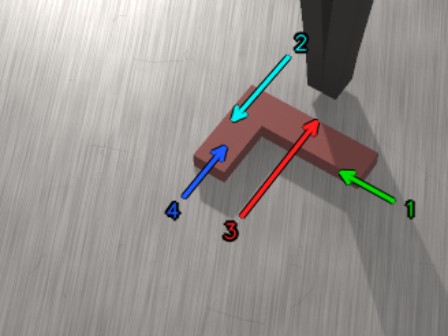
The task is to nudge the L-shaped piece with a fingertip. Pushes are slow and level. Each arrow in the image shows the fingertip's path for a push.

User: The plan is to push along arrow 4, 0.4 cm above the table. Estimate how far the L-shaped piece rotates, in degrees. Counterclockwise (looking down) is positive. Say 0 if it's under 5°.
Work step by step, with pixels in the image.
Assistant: The push goes from (184, 196) to (224, 147).
In the image, it goes mostly up.
The center of mass is at (280, 139).
The push's line passes left of the center of mass.
Pushing up, left of the center of mass, turns it clockwise.
Answer: -12
